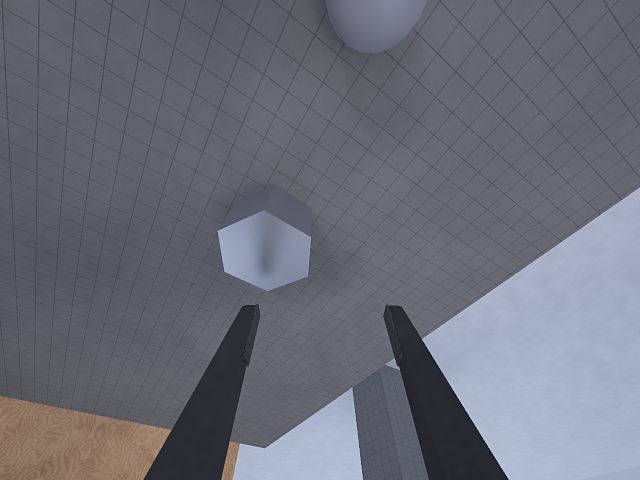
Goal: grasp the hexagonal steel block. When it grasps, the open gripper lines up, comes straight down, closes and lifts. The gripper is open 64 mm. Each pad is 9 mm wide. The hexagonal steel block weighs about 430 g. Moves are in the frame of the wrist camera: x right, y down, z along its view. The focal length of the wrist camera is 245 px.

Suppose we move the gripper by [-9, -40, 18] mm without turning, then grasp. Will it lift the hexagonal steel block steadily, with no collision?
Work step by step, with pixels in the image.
Open fingertips: [251, 232] and [361, 234]
Their height above the table: 11 mm
Way in: a finger hits the hexagonal steel block at [240, 248].
Answer: No.
